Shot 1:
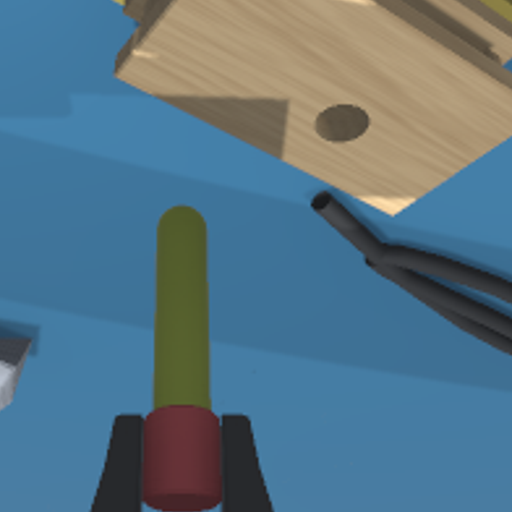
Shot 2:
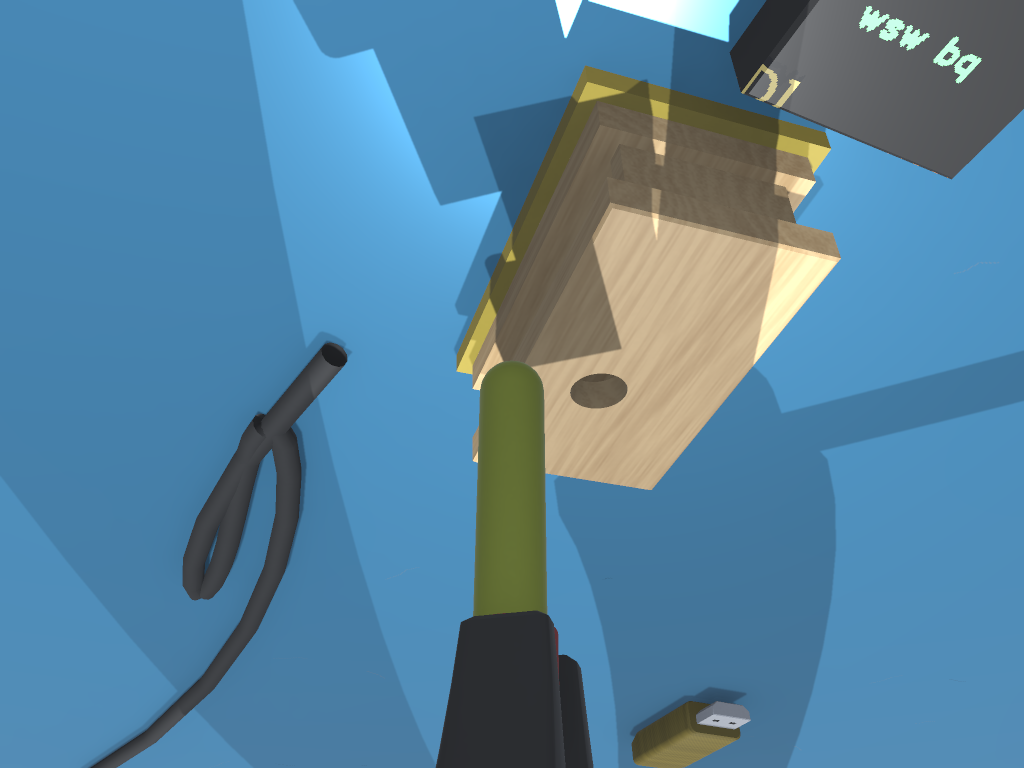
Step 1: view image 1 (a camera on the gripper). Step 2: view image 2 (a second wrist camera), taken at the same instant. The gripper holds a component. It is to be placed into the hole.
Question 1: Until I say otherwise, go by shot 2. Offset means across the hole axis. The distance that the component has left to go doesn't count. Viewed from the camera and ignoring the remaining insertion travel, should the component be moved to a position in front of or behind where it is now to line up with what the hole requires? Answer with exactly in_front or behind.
behind

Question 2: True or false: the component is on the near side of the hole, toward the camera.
True

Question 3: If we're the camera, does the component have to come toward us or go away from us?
away from us

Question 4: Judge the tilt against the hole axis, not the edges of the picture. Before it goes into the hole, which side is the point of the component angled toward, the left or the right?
It's angled toward the right.

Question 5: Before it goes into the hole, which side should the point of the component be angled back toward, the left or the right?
It should be angled back toward the left.

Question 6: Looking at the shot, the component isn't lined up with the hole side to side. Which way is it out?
Left

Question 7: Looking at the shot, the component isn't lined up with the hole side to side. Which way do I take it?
Right

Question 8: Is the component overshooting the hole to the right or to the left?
left

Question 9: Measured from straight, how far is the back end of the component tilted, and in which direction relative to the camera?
3°, away from the camera

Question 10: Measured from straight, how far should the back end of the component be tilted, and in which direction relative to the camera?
3°, toward the camera

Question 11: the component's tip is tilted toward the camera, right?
yes
